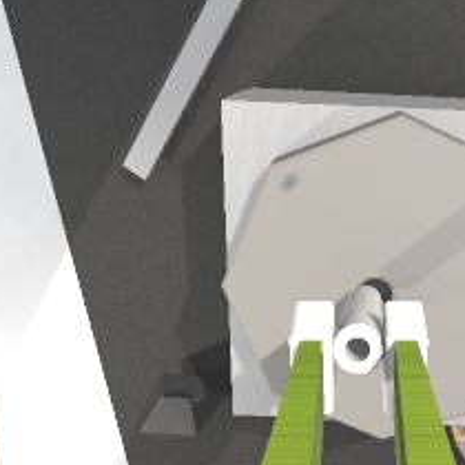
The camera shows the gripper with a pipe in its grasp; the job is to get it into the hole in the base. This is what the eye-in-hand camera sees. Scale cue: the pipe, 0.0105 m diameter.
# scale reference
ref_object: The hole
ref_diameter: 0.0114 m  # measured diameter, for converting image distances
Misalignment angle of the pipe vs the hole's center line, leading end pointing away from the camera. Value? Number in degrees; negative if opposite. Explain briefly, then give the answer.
If it were straight, the pipe would be seen about 20° from end-on
It's seen about 6° from end-on
Its tail end leans 20 - 6 = 14° closer to the camera, so its leading end points farther from the camera
Final answer: 14
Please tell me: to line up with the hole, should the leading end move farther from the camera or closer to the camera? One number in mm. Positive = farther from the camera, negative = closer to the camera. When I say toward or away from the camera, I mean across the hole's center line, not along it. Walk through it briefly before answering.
Leading end at (365, 301), hole at (375, 296)
Gap along the axis ≈ 6.7 mm
Pushed straight in, it lands at (365, 294)
Its miss has a component of 0.8 px closer to the camera
Scale that way ≈ 2.88 px/mm
Offset = 0.8 / 2.88 = 0.3 mm
Final answer: 0.3
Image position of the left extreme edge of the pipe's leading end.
(348, 301)
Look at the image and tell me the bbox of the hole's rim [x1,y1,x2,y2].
[358, 279, 392, 312]
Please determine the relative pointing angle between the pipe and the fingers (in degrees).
20
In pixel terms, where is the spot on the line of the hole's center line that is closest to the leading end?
(375, 303)
